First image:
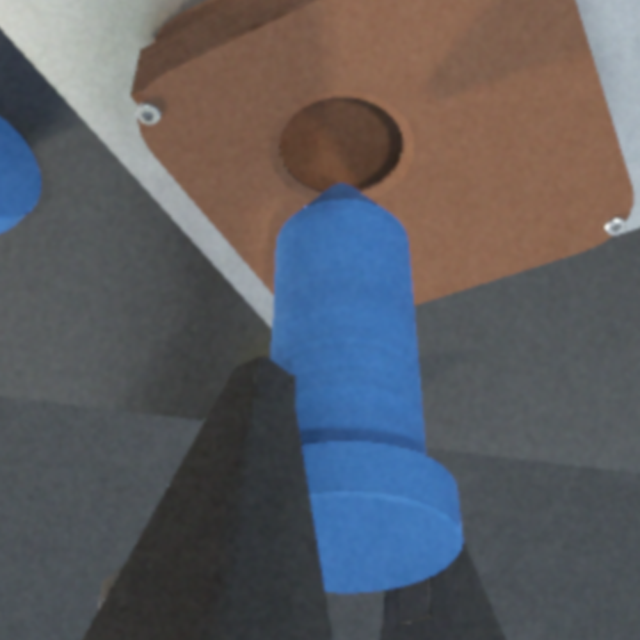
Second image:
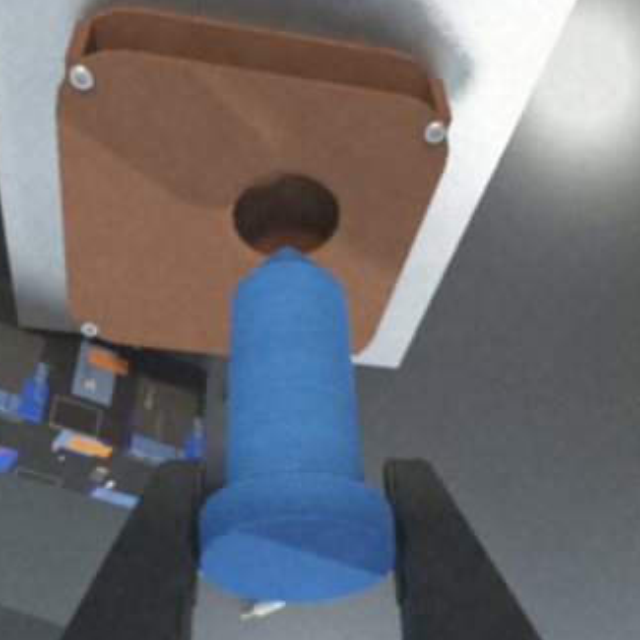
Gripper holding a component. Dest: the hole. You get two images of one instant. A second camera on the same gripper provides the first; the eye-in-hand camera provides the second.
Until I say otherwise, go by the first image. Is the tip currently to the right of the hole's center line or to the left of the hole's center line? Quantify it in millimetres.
0 mm
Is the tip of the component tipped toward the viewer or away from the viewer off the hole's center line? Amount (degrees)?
0°
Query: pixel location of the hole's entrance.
[341, 151]
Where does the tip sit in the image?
[341, 194]
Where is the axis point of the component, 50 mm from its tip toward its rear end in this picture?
[345, 420]
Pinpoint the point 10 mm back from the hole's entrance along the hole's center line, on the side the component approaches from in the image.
[342, 186]
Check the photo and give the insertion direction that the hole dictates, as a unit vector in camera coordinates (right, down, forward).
[0.00, -0.79, 0.61]
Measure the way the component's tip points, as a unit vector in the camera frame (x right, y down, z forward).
[0.00, -0.79, 0.61]
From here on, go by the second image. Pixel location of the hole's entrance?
[286, 221]
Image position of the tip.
[287, 257]
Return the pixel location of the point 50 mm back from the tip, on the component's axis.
[293, 453]
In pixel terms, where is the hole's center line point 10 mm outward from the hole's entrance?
[286, 251]
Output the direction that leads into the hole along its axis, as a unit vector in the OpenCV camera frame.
[0.00, -0.79, 0.61]
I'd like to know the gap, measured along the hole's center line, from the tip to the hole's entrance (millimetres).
12 mm
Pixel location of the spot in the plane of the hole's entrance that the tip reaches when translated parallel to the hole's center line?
[286, 220]
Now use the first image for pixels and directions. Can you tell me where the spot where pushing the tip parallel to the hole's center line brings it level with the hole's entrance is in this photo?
[340, 152]
